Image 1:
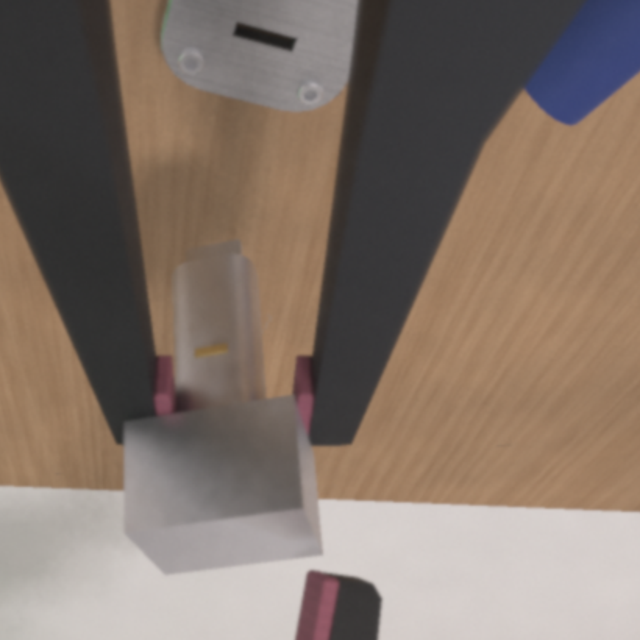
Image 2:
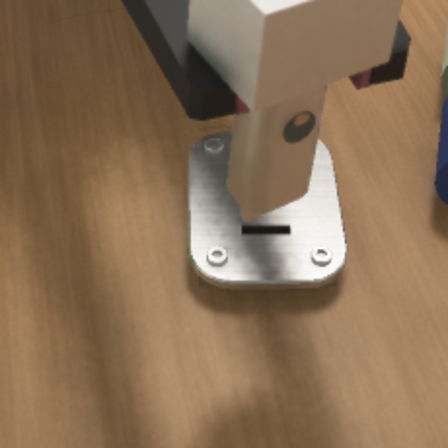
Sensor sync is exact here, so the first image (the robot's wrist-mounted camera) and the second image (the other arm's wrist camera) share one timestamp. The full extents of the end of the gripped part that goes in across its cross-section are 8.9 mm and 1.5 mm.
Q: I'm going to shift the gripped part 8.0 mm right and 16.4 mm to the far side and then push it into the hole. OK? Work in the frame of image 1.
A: No. That move goes the wrong way. Swing the gripped part's tail end 3° left, pivoting on its tip. Turn it 30° clockwise, as seen from its tail end. Move the gripped part 8.0 mm right and 16.4 mm to the near side. Then guide it straight in.
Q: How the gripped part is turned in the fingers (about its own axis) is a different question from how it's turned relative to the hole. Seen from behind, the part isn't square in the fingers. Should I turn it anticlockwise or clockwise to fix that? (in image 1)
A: clockwise
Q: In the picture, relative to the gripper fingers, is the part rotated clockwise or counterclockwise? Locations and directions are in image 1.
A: It's rotated counterclockwise.
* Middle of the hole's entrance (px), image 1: (265, 37)
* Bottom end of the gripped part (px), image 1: (214, 247)
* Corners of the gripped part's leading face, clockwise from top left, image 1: (187, 249), (238, 238), (240, 244), (189, 255)
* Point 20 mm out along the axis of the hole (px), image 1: (267, 133)
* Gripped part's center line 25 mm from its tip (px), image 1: (220, 382)
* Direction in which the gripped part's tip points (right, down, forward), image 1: [-0.05, -0.92, 0.39]
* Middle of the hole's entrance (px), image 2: (266, 229)
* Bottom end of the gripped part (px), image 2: (264, 209)
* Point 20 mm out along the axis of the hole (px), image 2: (271, 158)
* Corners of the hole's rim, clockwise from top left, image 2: (242, 226), (289, 225), (290, 233), (243, 234)
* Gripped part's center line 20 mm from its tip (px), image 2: (277, 121)
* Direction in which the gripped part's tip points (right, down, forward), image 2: [-0.07, 0.79, 0.60]
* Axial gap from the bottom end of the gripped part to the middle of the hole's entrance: 26.4 mm
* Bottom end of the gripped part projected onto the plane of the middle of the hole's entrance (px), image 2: (257, 307)
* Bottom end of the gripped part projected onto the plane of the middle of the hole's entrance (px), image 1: (215, 124)
